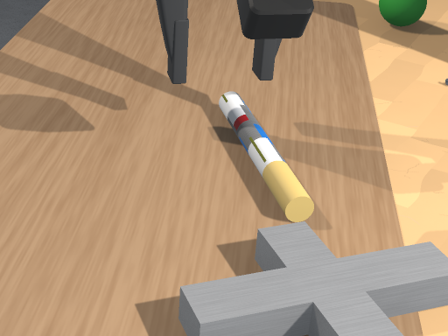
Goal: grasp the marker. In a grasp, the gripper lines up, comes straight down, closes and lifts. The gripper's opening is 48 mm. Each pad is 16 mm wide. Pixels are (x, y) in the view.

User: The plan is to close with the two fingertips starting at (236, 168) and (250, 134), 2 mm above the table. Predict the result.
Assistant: A finger hits the marker on the way in.
